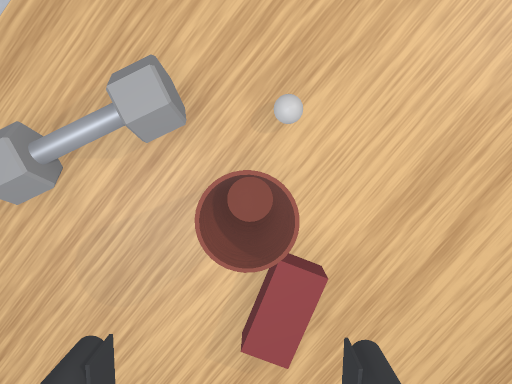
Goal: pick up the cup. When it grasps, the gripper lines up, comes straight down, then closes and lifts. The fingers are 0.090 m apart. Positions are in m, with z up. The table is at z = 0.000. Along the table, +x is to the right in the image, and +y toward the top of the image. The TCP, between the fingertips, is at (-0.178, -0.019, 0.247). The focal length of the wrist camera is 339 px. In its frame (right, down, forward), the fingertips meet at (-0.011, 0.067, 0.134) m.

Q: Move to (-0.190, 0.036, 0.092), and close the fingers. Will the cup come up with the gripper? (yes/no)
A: no

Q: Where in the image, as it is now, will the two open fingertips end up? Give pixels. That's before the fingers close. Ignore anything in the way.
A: (174, 179) and (283, 181)

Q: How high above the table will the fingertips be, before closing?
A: 0.092 m
